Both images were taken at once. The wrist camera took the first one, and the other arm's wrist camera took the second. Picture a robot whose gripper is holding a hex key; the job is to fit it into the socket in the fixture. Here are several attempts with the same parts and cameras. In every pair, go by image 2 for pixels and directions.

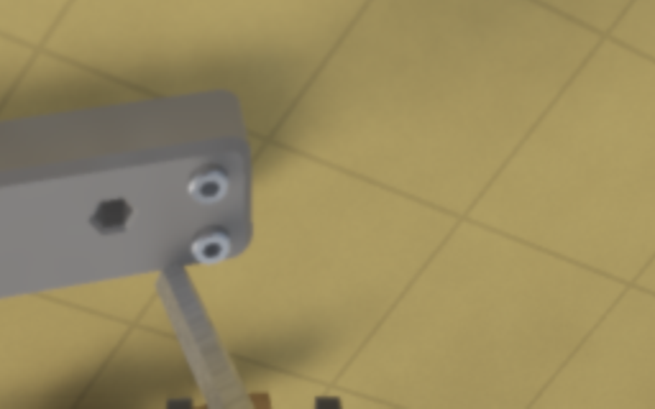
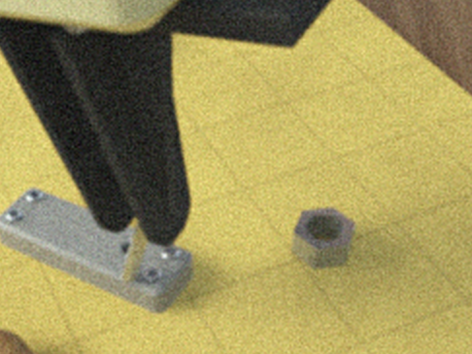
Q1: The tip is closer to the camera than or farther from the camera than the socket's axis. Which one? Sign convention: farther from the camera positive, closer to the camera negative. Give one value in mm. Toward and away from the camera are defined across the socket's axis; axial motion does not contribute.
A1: -11.7

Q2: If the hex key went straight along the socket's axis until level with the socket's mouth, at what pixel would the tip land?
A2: (128, 279)

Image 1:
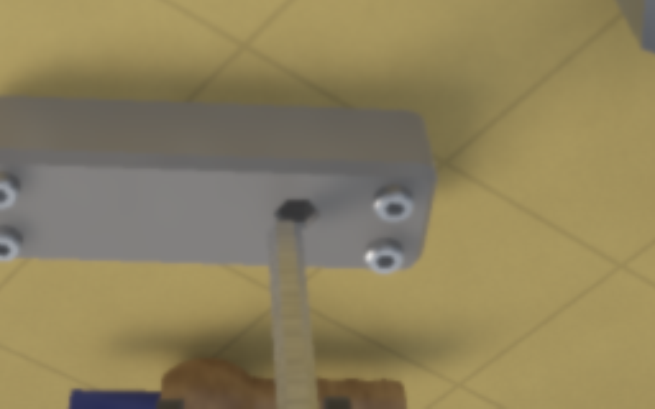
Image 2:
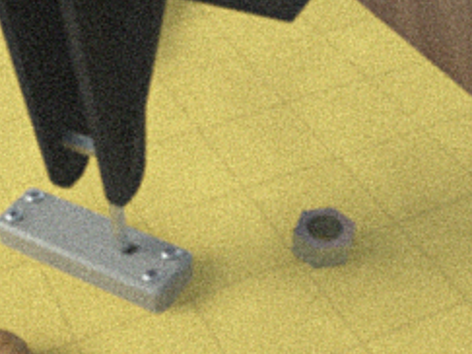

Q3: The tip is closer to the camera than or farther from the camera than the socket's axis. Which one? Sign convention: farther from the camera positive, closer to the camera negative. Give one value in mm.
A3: 0.0

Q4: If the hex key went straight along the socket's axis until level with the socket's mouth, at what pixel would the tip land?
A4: (122, 248)

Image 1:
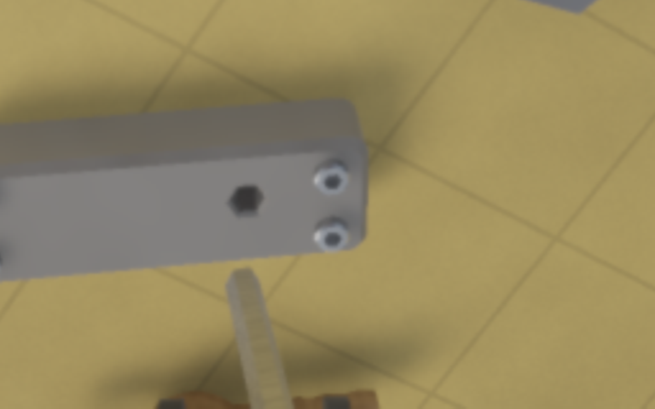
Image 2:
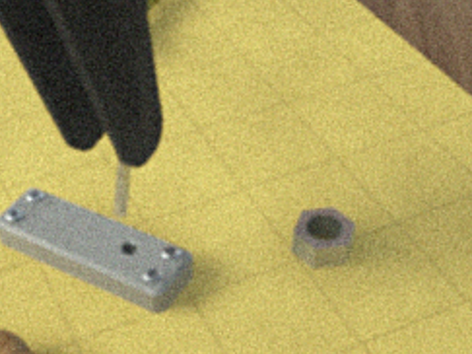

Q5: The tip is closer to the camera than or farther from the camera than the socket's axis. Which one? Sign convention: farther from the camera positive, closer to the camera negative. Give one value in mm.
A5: +1.4

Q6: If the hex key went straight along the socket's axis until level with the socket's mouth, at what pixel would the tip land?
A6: (124, 244)

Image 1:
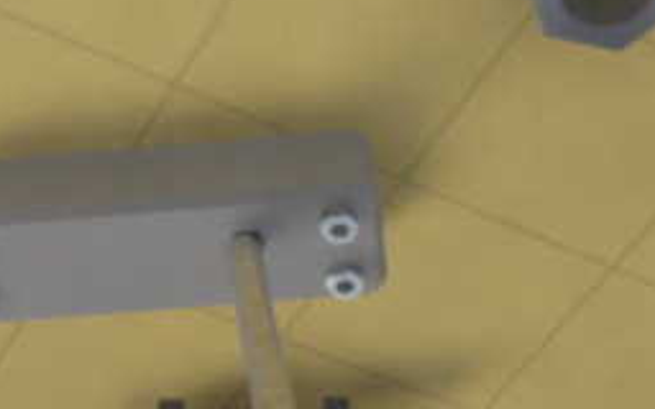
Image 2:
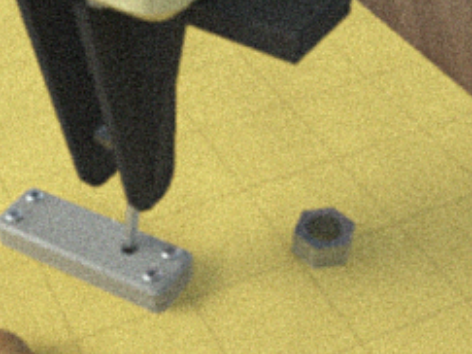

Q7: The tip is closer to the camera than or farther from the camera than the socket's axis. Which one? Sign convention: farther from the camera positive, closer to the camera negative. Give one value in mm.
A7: +1.4

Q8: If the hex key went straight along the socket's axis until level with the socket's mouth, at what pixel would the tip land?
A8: (130, 244)

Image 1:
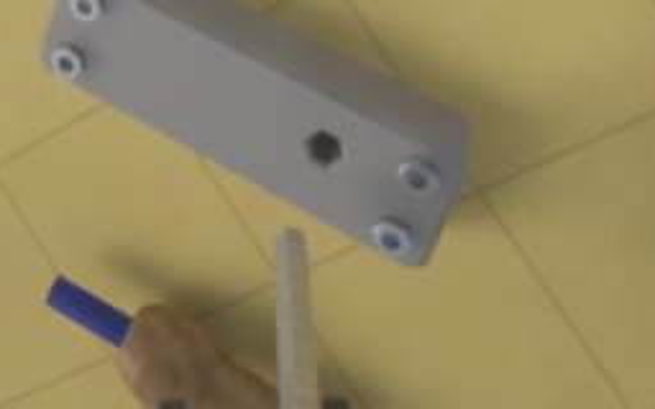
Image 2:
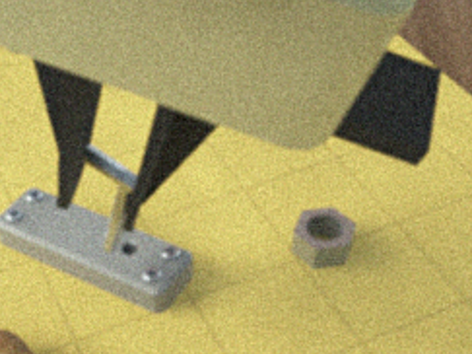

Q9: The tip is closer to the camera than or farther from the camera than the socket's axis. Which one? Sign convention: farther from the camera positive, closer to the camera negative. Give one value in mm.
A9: -5.8

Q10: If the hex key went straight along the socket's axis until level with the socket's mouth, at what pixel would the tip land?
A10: (112, 265)

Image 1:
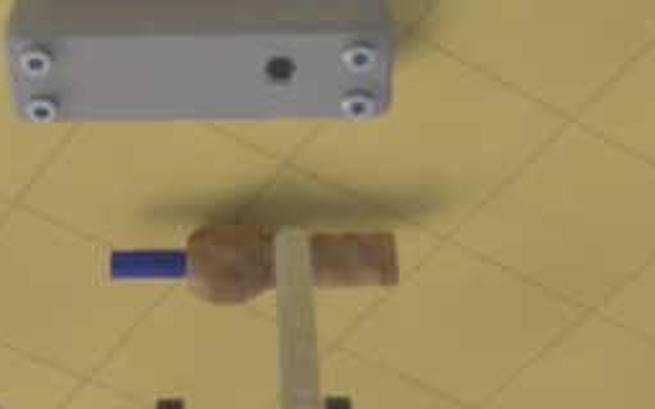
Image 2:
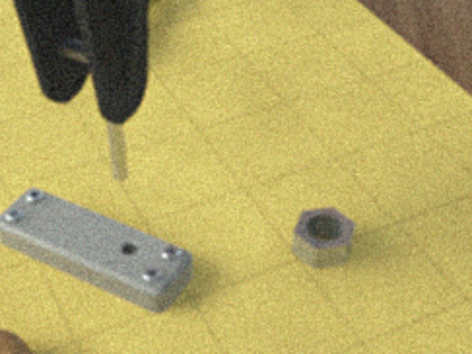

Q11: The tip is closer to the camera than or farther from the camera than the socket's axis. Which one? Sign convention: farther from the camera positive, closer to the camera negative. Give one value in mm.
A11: 0.0

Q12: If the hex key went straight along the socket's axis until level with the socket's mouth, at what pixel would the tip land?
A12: (129, 247)
